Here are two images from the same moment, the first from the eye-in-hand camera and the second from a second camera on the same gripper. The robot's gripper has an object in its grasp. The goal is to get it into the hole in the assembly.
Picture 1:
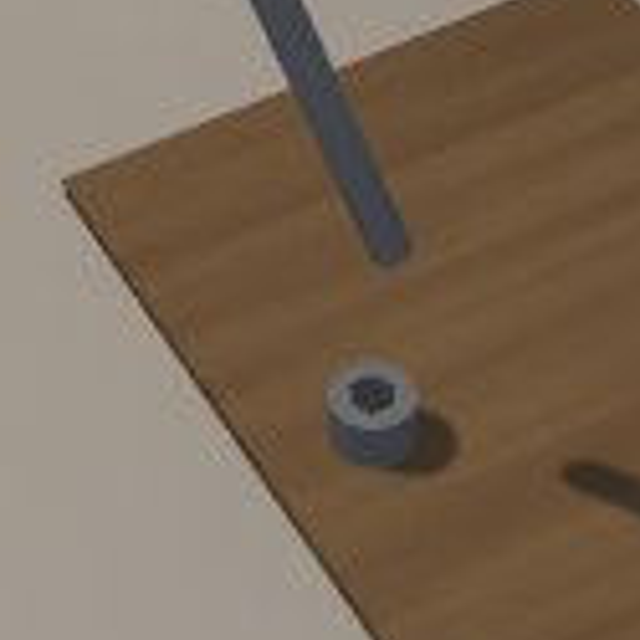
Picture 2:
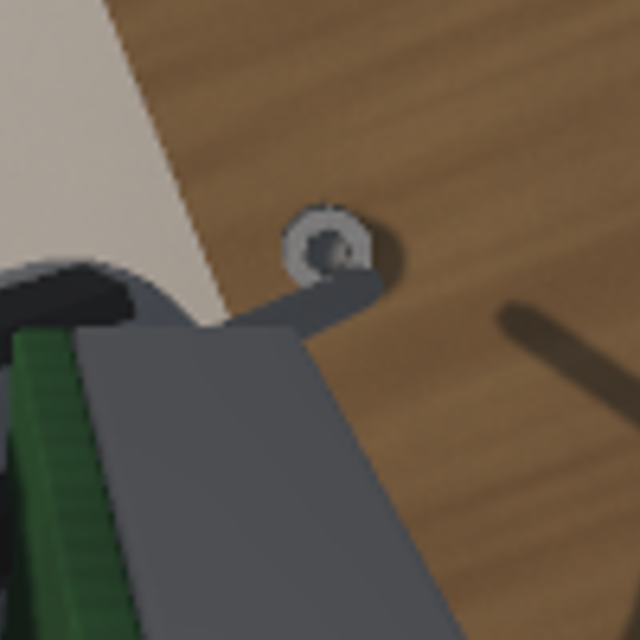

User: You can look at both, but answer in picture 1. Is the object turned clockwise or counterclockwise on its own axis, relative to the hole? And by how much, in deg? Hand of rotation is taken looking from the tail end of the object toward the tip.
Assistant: Unclear from this view: somewhere between 40° clockwise and 3° clockwise. A closer look or another angle would help.
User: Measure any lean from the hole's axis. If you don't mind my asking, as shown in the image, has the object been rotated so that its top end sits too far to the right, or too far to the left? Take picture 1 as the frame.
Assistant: Its top end sits 17° too far to the left.
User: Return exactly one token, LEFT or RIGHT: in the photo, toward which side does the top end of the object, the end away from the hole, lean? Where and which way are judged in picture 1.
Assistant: LEFT
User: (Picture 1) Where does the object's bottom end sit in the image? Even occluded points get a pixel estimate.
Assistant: [393, 253]
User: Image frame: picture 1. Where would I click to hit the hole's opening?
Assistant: [372, 394]
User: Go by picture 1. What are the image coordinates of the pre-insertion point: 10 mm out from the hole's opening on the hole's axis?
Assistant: [372, 311]
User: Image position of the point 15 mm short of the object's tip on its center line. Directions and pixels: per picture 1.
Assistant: [331, 121]
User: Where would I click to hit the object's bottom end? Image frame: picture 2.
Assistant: [363, 285]
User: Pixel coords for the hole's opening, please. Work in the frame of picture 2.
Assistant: [328, 252]
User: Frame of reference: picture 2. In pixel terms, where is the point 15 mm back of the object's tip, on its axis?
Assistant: [315, 307]
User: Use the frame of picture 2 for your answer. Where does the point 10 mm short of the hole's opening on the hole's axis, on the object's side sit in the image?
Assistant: [336, 268]
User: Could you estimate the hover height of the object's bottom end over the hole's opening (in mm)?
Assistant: 16.9
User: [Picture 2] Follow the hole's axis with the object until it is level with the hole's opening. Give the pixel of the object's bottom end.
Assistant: [347, 258]
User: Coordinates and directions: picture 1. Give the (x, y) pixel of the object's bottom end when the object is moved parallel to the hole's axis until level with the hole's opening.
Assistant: [392, 397]
